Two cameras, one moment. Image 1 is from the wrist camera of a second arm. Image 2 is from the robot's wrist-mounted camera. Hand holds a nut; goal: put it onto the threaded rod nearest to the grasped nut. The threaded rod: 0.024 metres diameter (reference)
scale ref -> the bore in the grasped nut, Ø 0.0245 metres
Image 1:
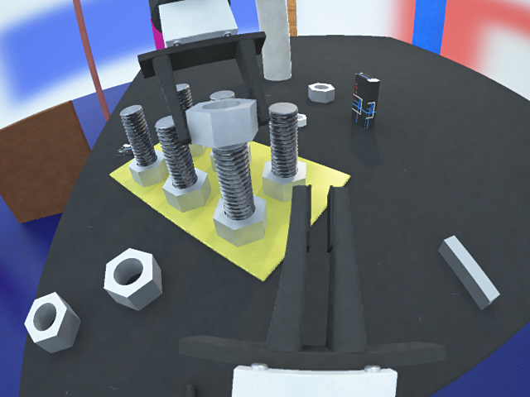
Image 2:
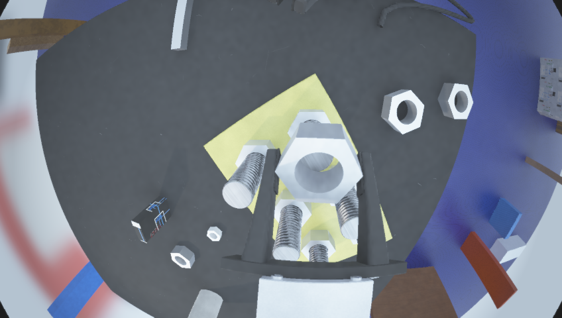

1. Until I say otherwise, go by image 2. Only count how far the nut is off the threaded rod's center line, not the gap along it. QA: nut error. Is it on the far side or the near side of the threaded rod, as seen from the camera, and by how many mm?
Near side, 2 mm
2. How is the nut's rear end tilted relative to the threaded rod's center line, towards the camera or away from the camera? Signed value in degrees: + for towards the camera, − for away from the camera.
-9
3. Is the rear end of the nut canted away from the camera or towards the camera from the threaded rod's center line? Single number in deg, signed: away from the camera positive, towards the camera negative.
9
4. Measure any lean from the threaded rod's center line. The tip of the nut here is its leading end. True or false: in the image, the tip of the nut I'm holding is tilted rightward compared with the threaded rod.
True
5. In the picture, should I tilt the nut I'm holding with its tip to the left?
Yes
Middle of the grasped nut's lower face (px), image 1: (225, 136)
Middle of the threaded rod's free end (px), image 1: (228, 140)
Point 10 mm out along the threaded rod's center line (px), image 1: (226, 126)
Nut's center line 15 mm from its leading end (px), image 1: (222, 113)
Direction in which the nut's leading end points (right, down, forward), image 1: [0.05, 0.86, 0.51]
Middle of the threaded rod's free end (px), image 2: (315, 155)
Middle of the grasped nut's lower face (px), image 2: (319, 154)
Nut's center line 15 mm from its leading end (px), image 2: (319, 168)
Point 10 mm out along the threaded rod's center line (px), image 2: (315, 161)
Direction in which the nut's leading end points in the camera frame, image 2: [0.19, -0.50, 0.84]
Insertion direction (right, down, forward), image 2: [0.12, -0.35, 0.93]
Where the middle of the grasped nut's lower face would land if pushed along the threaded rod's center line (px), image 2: (319, 151)
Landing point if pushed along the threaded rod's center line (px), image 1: (226, 143)
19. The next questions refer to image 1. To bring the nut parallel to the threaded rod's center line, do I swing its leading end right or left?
Right
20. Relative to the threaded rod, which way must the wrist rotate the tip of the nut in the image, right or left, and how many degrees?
Right, 2 degrees
